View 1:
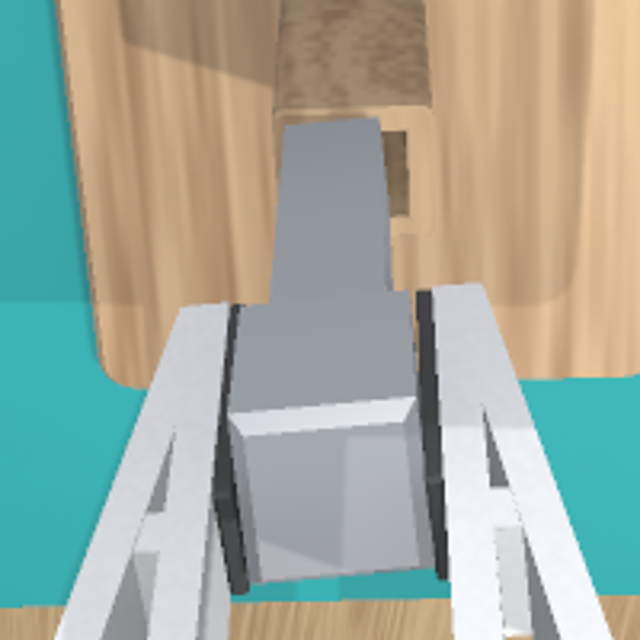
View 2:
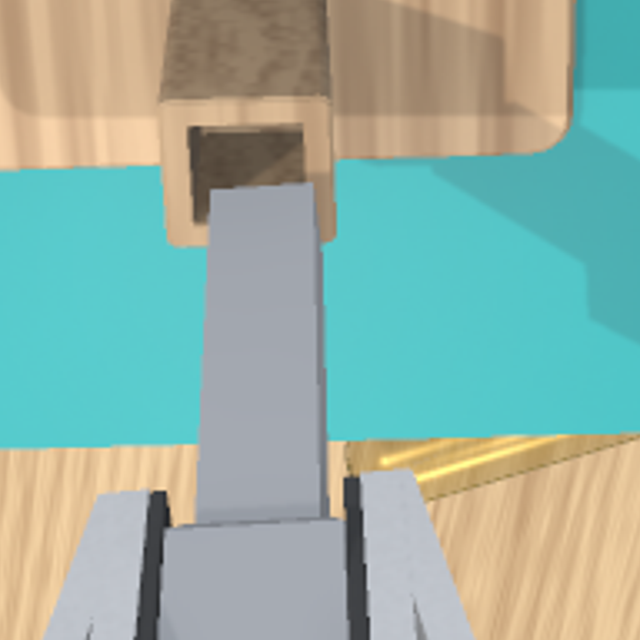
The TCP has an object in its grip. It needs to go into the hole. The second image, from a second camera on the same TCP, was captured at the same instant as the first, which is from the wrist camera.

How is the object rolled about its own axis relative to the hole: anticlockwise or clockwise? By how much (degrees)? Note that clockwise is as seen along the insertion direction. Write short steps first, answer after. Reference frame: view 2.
Across its leading end, its midline runs from (216, 226) to (318, 218)
Matched to the hole, that would run from (216, 223) to (318, 221)
So it's rolled about 4° anticlockwise
Final answer: 4° anticlockwise
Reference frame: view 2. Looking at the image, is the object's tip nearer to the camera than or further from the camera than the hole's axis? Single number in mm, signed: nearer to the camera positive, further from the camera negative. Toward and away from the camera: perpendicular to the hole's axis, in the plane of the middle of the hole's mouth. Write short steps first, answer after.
View 2: leading end at (267, 222), hole at (248, 175)
View 1: leading end at (337, 165), hole at (355, 176)
Let g be the gap along the axis, d the offset away from view 2's camera, and s the offset to the right in view 2
s ≈ 1.7 mm
In view 2 it looks 4.0 mm out along the axis: 0.54 g + 0.84 d - 0.01 s = 4.0
In view 1 it looks -1.0 mm out along the axis: 0.62 g - 0.78 d - 0.02 s = -1.0
Solving: g = 2.5 mm, d = 3.2 mm
Final answer: -3.2
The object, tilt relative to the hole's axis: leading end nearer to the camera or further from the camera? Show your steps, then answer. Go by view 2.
If it were straight, the object would be seen about 34° from end-on
It's seen about 47° from end-on
Its rear end leans 47 - 34 = 13° further from the camera, so its leading end points nearer to the camera
Final answer: nearer
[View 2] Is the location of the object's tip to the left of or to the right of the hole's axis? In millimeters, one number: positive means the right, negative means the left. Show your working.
Leading end at (267, 222), hole at (248, 175)
Gap along the axis ≈ 2.4 mm
Pushed straight in, it lands at (267, 206)
Its miss has a component of 19.9 px to the right
Scale that way ≈ 11.48 px/mm
Offset = 19.9 / 11.48 = 1.7 mm
Final answer: 1.7
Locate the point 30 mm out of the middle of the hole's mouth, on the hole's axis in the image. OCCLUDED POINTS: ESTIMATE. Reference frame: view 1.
(355, 427)
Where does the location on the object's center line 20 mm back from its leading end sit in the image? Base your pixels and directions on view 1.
(335, 278)
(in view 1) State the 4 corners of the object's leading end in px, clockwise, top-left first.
(284, 125), (379, 116), (389, 204), (295, 214)
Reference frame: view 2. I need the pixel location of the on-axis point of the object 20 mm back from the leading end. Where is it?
(265, 416)
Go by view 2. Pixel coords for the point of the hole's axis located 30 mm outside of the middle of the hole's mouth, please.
(241, 408)
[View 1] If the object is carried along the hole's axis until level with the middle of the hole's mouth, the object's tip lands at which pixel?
(337, 148)
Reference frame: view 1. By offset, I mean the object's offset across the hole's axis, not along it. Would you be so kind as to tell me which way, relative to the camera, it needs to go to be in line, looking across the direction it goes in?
Away from the camera
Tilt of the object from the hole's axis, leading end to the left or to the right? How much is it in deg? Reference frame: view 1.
0°
